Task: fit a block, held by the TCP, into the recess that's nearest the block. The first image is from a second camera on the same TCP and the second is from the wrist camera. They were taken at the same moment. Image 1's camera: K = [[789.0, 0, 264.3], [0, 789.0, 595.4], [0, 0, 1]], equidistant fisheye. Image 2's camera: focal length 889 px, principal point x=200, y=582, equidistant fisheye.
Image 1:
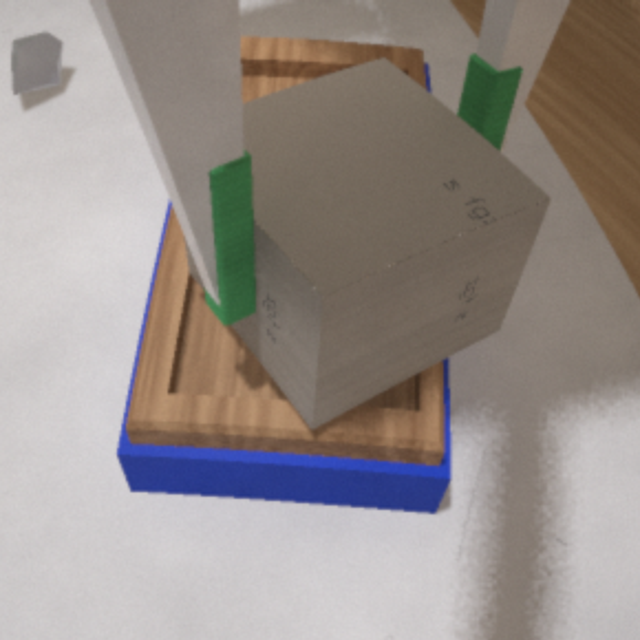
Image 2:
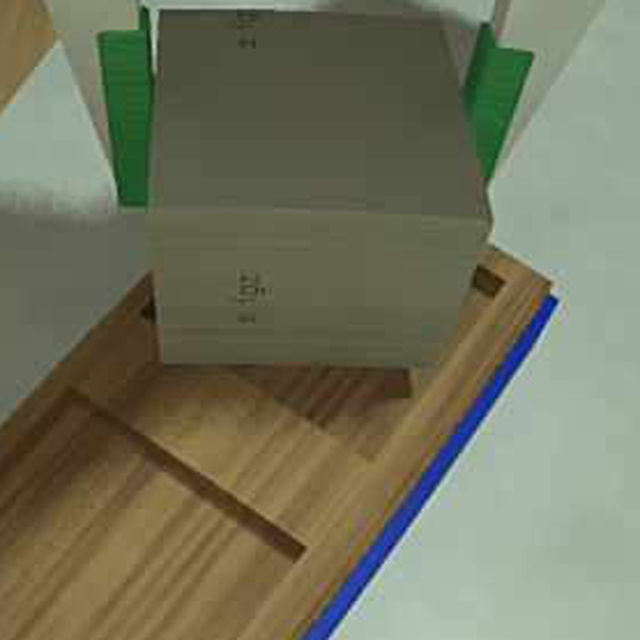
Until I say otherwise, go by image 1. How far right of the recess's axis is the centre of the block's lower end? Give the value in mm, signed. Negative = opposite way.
8.9
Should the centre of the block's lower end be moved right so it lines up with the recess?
No
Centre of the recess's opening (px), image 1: x=301, y=303
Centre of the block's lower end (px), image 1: x=343, y=297
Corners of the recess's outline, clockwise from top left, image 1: x=199, y=216, x=416, y=231, x=420, y=411, x=167, y=393
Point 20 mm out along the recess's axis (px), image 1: x=304, y=240
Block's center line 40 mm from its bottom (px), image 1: x=358, y=158
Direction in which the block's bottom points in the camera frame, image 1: [0.01, 0.30, 0.95]
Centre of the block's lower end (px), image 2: x=293, y=258
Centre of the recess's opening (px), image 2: x=329, y=292
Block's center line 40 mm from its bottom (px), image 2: x=312, y=100
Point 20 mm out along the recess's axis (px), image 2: x=342, y=224
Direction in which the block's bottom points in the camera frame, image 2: [0.01, 0.31, 0.95]
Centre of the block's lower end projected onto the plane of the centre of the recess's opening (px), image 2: x=291, y=268
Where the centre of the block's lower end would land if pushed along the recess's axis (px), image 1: x=342, y=306
